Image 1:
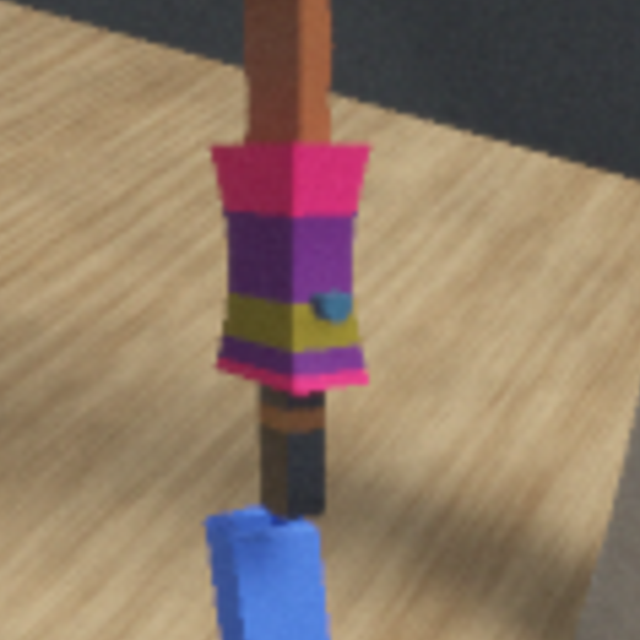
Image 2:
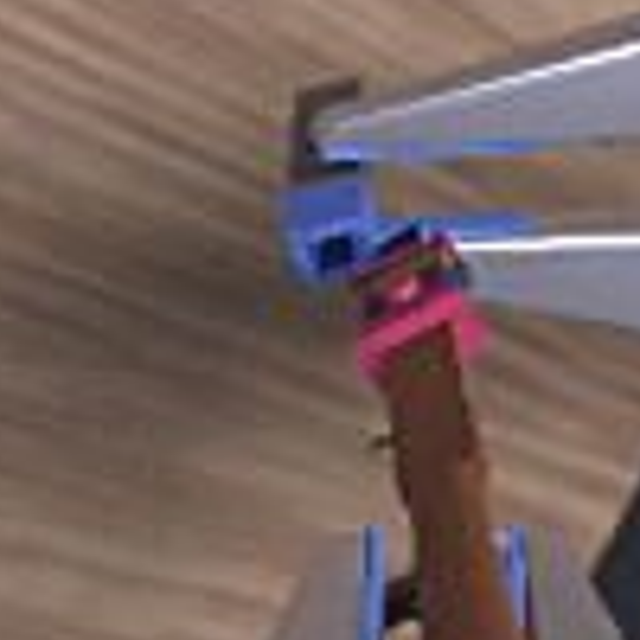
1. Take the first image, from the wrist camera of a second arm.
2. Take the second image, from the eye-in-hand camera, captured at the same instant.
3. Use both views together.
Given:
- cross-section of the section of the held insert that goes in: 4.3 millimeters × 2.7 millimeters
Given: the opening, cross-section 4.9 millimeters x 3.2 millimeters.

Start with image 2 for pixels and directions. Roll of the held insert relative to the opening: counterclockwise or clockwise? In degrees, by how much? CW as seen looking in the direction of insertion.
Can't tell exactly from this view: somewhere between 5° counterclockwise and 38° counterclockwise. A closer look or another angle would help.

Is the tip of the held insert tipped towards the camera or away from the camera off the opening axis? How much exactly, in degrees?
away, 5°

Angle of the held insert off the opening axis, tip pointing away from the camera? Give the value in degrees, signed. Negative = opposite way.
5

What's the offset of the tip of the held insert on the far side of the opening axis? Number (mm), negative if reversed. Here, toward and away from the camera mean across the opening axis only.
-2

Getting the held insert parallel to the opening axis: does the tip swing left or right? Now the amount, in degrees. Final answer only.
right, 2°

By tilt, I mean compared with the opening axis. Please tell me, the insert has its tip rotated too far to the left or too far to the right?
Too far to the left.

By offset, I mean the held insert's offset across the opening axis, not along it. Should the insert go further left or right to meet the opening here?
left

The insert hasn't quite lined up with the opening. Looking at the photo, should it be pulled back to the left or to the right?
It should be pulled back to the left.
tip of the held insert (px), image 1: (291, 512)
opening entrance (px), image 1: (258, 519)
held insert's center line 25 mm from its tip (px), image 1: (287, 112)
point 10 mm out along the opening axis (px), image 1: (242, 381)
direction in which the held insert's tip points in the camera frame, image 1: [0.01, 0.94, 0.33]
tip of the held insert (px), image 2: (402, 243)
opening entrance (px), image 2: (332, 254)
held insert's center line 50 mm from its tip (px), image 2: (449, 514)
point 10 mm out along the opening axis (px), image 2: (331, 304)
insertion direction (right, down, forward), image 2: [-0.06, -0.55, 0.84]
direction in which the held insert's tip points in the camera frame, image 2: [-0.10, -0.46, 0.88]
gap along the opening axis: 2 mm
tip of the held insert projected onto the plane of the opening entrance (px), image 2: (402, 234)
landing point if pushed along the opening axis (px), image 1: (294, 542)
